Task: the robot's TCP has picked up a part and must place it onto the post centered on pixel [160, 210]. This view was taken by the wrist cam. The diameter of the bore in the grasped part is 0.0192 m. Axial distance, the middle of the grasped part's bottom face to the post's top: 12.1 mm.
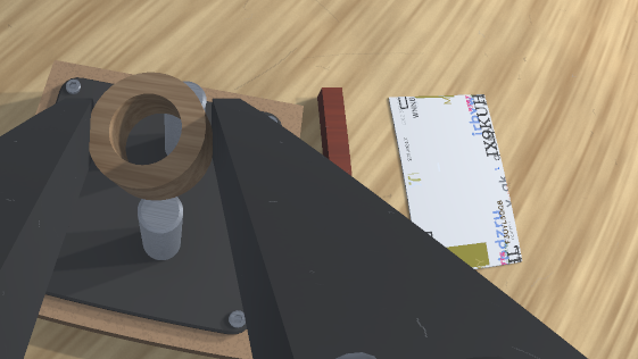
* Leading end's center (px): [158, 145]
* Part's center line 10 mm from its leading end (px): [150, 135]
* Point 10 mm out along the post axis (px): [159, 199]
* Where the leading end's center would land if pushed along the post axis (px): [159, 161]
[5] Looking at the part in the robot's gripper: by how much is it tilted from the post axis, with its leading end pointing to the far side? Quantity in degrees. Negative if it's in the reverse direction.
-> 5
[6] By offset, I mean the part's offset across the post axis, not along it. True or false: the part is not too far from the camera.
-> False
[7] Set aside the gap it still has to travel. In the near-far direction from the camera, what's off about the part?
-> It's too far from the camera.
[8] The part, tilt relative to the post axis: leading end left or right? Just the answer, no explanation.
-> Right
